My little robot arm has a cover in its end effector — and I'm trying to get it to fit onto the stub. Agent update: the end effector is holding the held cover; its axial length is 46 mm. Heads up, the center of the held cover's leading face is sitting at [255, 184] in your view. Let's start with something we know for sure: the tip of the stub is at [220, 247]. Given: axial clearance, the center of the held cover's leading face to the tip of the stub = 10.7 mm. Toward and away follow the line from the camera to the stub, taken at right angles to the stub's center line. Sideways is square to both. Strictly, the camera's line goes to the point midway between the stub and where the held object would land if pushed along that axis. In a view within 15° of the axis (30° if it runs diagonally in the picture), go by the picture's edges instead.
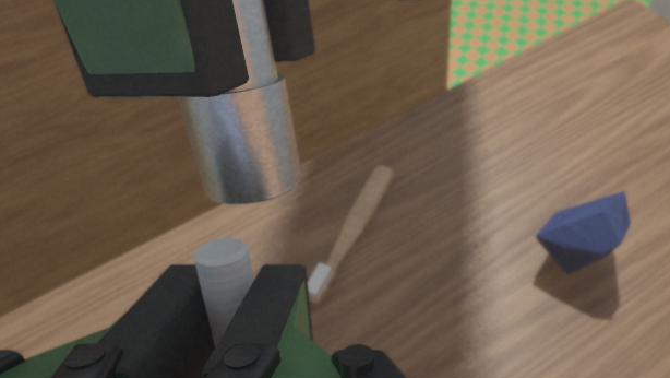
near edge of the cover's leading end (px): [260, 202]
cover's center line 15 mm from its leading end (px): [233, 92]
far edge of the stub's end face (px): [219, 238]
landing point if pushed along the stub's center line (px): [264, 241]

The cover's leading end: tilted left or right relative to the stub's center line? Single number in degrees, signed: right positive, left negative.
4

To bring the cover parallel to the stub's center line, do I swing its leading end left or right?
left
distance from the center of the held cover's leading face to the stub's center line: 7.2 mm
